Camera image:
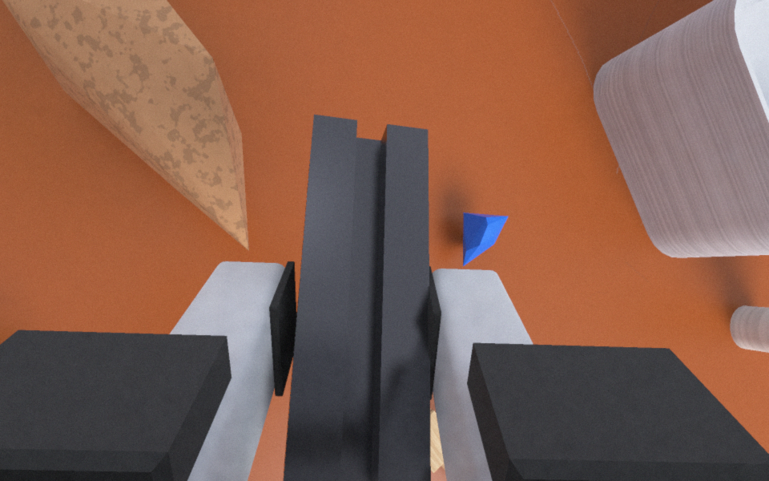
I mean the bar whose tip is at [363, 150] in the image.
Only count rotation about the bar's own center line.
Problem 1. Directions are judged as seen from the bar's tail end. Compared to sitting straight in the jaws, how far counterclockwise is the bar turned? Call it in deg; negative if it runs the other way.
-9.0
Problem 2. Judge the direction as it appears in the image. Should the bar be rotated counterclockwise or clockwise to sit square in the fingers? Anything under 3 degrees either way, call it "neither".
Counterclockwise
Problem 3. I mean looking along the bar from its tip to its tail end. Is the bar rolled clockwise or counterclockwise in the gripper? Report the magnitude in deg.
Counterclockwise, 9.0 degrees
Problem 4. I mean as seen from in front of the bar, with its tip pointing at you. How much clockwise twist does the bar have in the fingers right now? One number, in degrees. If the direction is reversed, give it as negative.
-9.0
